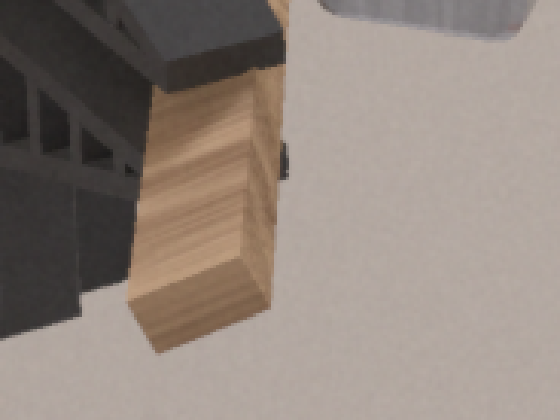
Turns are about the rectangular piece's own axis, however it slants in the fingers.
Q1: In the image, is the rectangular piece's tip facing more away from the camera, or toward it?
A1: Toward

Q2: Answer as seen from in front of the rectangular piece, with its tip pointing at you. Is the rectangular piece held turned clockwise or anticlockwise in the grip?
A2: Anticlockwise

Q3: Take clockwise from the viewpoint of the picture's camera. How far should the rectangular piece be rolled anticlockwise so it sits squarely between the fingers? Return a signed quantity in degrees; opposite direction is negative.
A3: -24

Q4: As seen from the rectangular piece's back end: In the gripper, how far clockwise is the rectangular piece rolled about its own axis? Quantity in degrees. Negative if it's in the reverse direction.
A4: 24
